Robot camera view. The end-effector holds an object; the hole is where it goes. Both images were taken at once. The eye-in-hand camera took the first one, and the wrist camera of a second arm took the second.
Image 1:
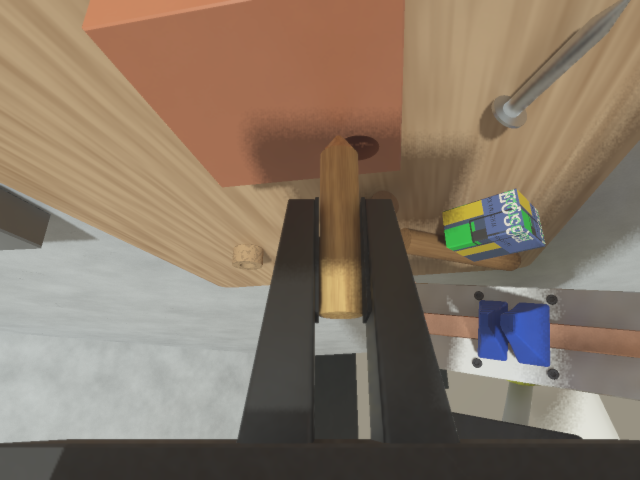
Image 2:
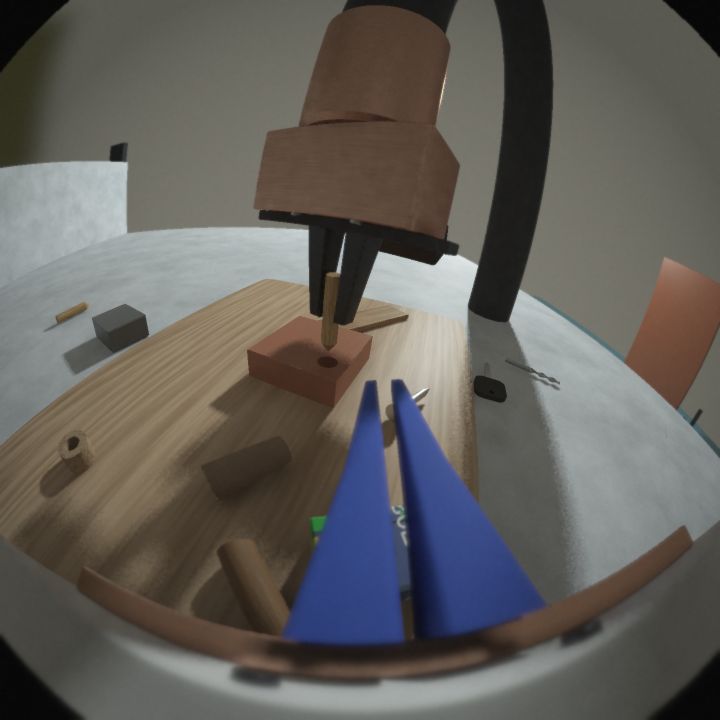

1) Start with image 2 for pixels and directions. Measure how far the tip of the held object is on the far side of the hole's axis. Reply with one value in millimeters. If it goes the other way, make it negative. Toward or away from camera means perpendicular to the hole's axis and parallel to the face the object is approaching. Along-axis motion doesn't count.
9.5

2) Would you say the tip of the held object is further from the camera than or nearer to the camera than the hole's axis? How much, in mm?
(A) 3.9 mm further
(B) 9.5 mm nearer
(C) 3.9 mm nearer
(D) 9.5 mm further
D

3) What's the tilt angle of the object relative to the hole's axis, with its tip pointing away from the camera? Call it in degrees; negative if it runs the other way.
-0.4
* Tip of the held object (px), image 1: (338, 137)
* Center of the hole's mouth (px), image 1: (357, 148)
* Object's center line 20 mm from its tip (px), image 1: (339, 208)
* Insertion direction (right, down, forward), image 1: [0.00, -0.93, 0.36]
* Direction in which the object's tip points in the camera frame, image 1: [0.01, -0.93, 0.36]
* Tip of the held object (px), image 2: (328, 350)
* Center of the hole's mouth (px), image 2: (327, 361)
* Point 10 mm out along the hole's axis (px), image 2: (329, 346)
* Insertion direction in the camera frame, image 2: [-0.14, 0.86, 0.49]
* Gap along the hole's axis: 2.0 mm
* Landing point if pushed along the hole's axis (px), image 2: (327, 353)
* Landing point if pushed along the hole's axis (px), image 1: (338, 131)

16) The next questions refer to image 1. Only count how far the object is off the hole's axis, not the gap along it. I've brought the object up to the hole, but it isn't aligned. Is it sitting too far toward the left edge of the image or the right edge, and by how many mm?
The left edge, 4.8 mm
